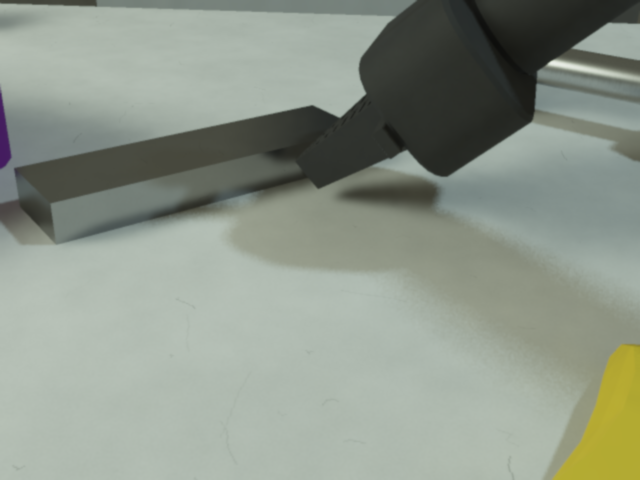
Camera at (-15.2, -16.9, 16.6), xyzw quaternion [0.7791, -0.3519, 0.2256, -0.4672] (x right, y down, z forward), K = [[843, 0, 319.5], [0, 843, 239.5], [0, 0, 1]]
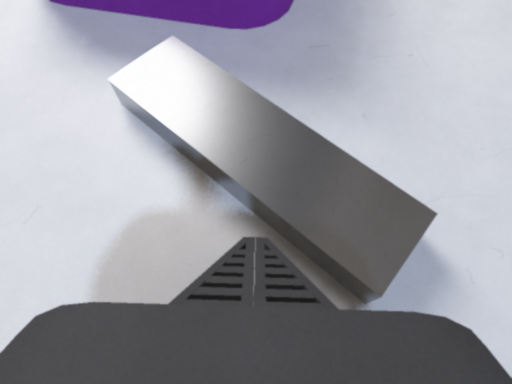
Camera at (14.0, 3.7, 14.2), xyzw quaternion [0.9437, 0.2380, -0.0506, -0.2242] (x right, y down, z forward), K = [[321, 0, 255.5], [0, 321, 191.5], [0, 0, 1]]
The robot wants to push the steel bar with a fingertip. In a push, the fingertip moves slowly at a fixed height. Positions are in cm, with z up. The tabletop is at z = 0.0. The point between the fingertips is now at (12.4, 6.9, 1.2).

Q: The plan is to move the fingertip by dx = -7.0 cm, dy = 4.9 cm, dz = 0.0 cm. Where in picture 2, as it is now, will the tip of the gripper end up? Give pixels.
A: (181, 110)

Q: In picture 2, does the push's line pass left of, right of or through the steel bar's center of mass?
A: Left of it

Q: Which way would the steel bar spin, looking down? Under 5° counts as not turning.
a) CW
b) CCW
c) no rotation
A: a
